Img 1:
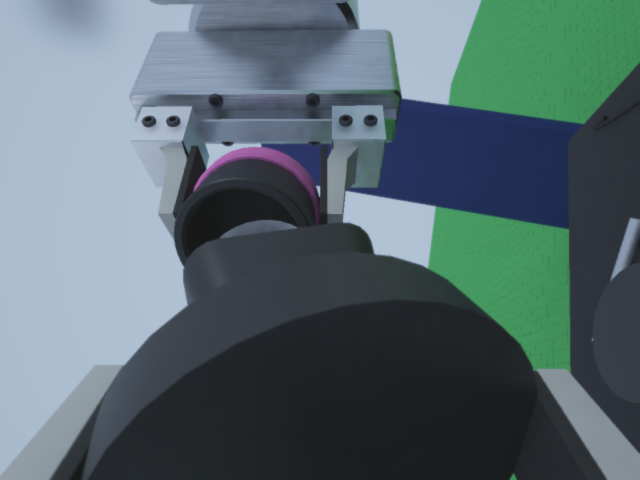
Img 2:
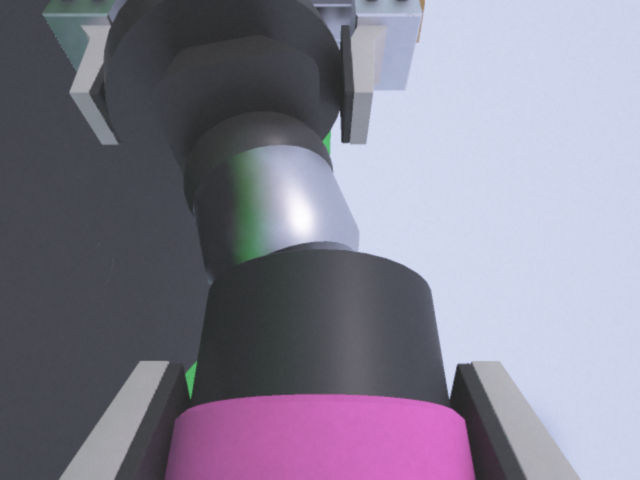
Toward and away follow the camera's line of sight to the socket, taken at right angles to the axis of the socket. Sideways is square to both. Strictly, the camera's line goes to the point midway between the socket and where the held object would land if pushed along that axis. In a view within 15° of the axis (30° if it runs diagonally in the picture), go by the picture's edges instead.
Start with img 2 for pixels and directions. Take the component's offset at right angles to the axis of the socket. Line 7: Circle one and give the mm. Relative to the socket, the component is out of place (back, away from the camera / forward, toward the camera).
Back, away from the camera, 4 mm

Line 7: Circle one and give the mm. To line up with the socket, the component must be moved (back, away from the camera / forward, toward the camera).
Forward, toward the camera, 4 mm

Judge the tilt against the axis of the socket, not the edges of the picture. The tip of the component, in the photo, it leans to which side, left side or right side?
right

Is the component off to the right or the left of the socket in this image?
The left
